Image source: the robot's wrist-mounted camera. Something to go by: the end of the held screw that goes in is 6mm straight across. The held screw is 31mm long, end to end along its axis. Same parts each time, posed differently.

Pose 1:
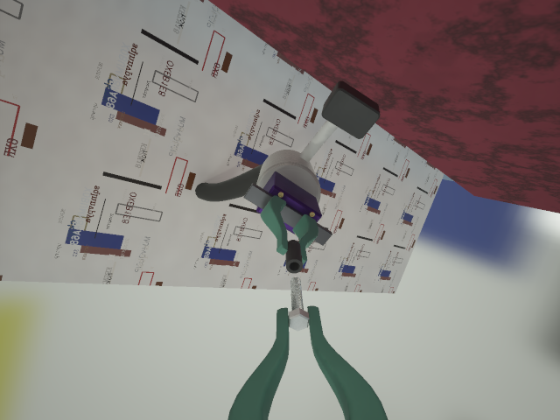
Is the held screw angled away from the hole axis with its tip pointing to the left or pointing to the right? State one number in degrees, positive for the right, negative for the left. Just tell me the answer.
0

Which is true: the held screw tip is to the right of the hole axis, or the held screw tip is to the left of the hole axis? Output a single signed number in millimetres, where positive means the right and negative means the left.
0

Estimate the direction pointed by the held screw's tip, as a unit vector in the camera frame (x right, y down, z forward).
[-0.01, -0.40, 0.92]

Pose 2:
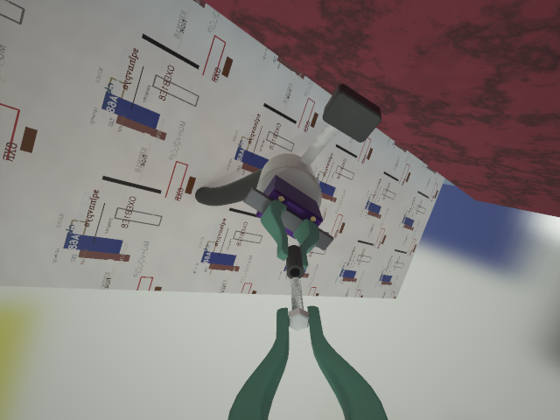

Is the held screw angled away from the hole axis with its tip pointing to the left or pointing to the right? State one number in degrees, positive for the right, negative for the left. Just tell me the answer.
0

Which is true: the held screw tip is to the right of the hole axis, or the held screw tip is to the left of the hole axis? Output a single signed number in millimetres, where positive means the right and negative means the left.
0

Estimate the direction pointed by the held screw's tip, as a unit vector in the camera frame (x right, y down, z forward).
[-0.01, -0.39, 0.92]

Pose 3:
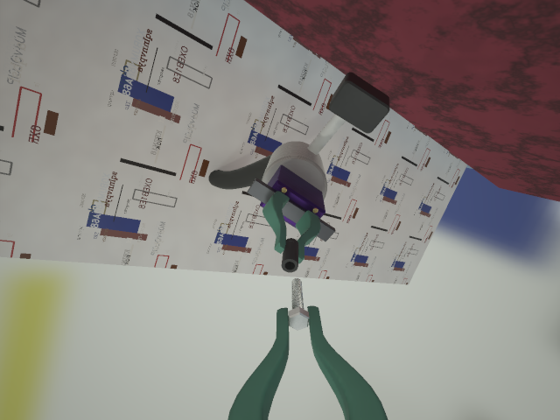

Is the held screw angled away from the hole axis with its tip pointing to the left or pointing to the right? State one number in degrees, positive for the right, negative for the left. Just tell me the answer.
-3

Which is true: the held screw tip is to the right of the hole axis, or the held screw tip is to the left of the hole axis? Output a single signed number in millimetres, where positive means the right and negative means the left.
4

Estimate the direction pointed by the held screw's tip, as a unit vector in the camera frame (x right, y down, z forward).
[0.01, -0.35, 0.94]

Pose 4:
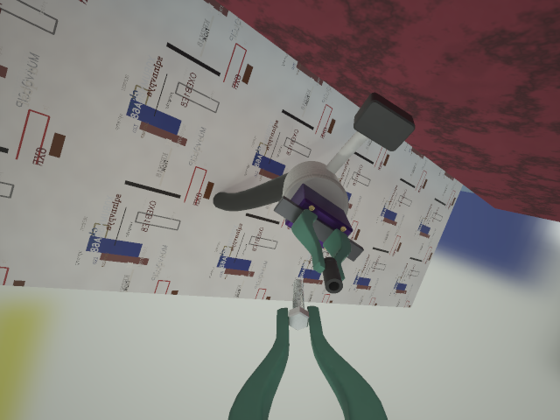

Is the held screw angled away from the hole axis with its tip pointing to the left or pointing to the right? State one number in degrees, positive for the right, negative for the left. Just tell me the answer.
1

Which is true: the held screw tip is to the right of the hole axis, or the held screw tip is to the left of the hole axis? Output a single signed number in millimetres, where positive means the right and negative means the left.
-20

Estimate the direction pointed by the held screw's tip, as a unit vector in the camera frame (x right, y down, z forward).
[0.04, -0.33, 0.94]

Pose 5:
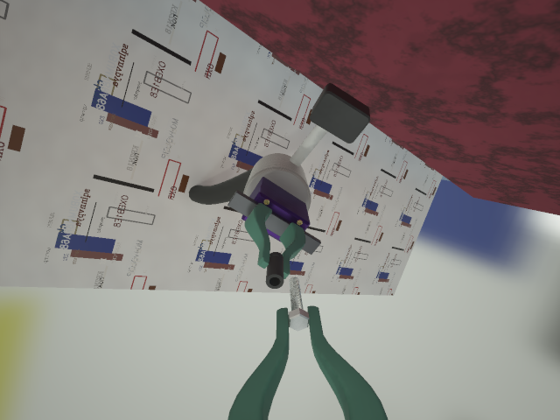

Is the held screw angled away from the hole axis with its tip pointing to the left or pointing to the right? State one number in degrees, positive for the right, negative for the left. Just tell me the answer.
-2

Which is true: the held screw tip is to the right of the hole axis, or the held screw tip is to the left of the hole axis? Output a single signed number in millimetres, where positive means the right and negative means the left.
11

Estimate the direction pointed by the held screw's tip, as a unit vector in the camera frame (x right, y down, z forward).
[-0.04, -0.40, 0.92]

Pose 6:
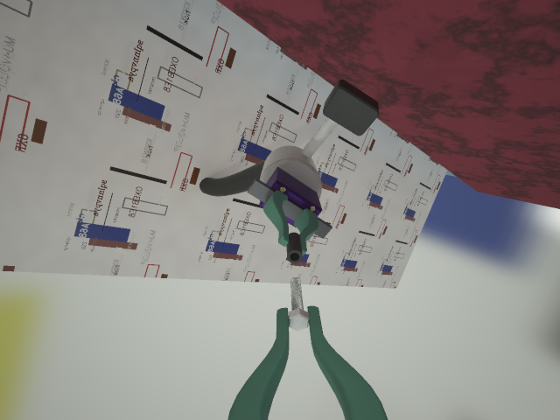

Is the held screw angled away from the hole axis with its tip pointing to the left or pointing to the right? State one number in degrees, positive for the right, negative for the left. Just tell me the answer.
-1

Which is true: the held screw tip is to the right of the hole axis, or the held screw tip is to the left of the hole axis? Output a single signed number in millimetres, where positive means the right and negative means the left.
0

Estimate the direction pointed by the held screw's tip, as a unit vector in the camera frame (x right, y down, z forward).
[-0.01, -0.40, 0.92]

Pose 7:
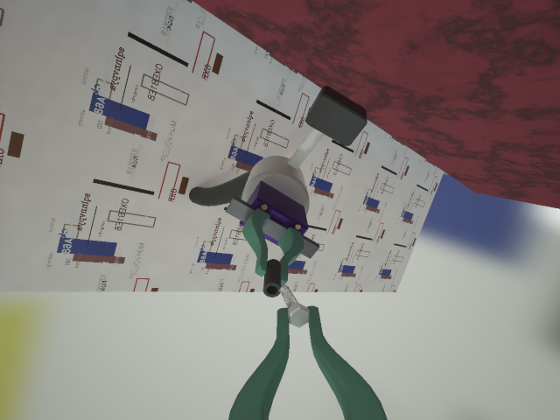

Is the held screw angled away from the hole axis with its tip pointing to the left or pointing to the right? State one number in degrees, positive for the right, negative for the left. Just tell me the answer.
-12

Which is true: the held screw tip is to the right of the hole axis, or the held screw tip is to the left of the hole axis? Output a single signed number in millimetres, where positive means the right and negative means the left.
7

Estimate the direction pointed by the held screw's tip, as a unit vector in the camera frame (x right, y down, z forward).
[-0.23, -0.14, 0.96]

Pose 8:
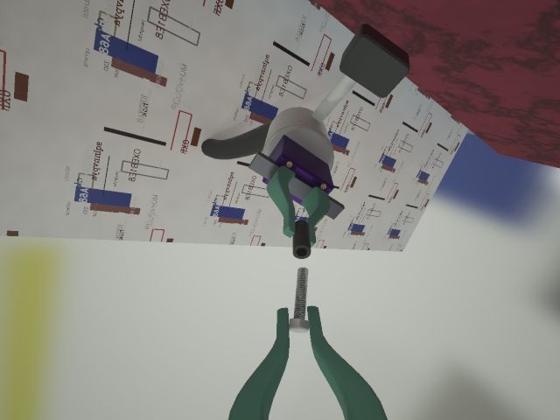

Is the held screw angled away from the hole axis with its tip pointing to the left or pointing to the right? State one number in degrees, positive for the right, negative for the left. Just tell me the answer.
6

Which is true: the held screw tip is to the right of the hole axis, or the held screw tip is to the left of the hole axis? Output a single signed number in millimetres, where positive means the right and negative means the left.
0

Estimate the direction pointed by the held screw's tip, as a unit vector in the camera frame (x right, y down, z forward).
[0.11, -0.80, 0.58]
